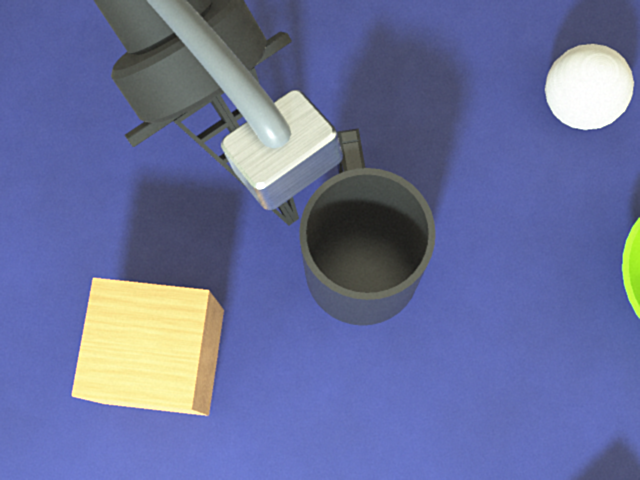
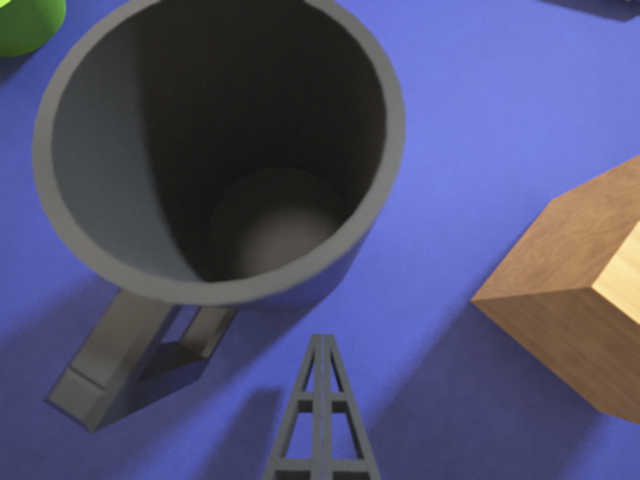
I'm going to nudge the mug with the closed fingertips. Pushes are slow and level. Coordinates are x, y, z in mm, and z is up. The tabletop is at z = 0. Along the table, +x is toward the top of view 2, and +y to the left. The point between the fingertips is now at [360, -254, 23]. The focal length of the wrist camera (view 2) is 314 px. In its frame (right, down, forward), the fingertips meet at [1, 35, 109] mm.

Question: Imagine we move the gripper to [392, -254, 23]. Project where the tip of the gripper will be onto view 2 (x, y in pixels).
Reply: [322, 248]

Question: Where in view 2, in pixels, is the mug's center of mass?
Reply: [256, 221]

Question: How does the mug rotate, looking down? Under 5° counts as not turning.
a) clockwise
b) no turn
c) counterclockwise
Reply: c
